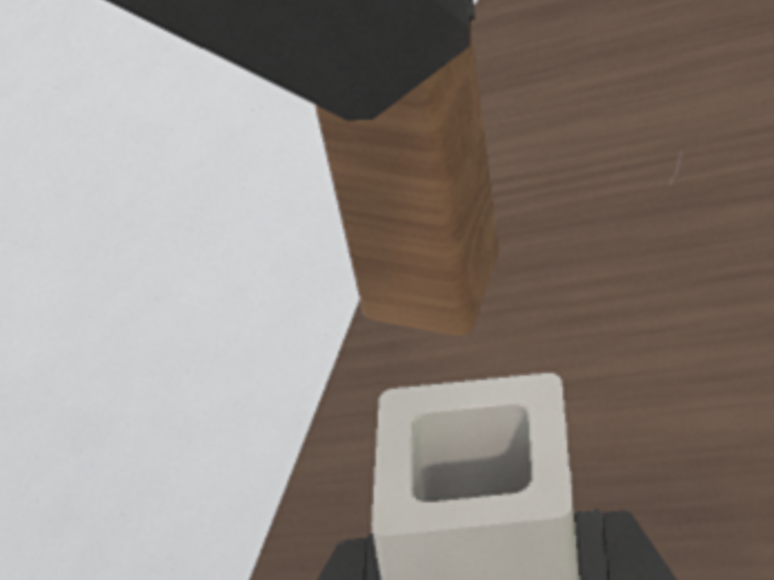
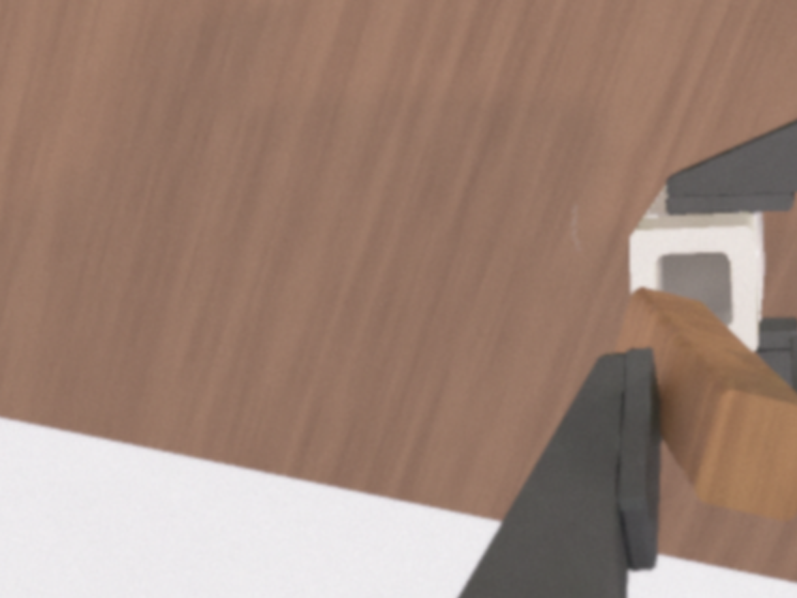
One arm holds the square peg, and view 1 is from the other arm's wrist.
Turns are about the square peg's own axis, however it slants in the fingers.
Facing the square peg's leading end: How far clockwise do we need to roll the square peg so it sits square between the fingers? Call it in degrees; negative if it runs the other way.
21
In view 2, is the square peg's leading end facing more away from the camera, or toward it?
Away
